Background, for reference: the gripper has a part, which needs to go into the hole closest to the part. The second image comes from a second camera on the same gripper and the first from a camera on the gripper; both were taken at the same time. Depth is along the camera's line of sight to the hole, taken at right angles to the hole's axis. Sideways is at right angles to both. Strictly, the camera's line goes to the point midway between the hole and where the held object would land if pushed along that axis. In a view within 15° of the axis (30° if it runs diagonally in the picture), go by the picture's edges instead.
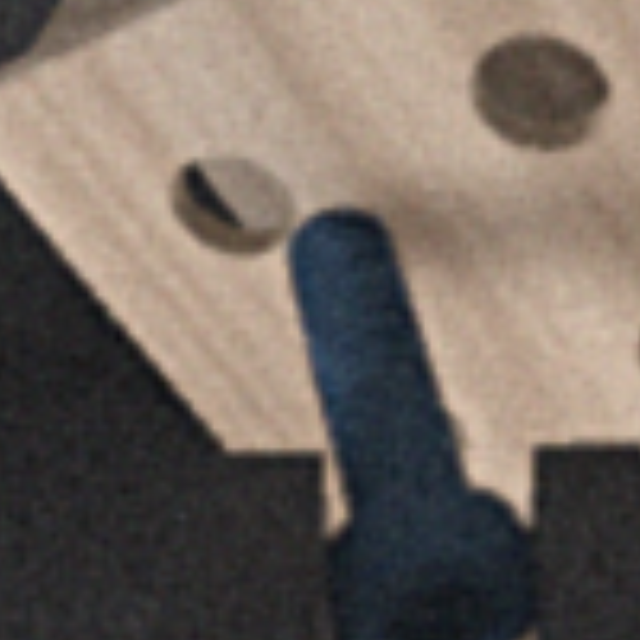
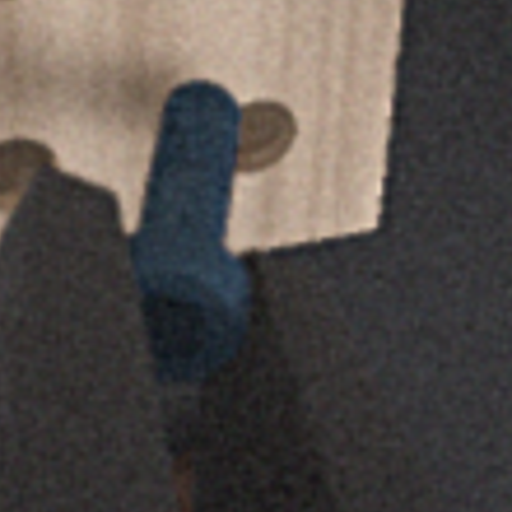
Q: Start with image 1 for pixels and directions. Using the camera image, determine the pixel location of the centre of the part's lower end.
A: (338, 248)
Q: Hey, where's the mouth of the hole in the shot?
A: (232, 206)
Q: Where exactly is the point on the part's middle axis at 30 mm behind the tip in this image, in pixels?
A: (423, 552)
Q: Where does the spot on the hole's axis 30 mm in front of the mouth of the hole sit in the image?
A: (109, 517)
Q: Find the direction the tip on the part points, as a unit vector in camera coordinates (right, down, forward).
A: [-0.19, -0.64, 0.75]
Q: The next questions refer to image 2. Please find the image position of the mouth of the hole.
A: (254, 137)
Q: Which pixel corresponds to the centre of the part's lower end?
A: (201, 112)
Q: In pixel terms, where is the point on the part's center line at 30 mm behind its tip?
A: (172, 287)
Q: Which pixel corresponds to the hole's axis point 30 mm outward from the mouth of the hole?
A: (356, 338)
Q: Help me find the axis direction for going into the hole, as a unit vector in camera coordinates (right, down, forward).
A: [-0.24, -0.58, 0.78]
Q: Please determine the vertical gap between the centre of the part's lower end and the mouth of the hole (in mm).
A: 2 mm
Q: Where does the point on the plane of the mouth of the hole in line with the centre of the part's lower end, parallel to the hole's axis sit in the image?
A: (197, 104)
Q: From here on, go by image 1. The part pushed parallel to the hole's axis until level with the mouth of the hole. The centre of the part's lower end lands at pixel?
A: (342, 234)
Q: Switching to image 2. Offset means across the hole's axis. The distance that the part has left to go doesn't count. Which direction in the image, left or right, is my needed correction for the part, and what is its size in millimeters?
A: Right, 4 mm
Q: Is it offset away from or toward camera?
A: Toward
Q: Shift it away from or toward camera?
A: Away
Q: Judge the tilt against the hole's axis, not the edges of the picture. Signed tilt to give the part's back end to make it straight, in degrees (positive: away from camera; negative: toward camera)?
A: +16°
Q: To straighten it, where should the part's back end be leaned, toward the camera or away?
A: It should be leaned away from the camera.
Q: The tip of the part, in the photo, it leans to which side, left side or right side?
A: right
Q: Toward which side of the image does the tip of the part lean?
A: Right
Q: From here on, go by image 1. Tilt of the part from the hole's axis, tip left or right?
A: Left
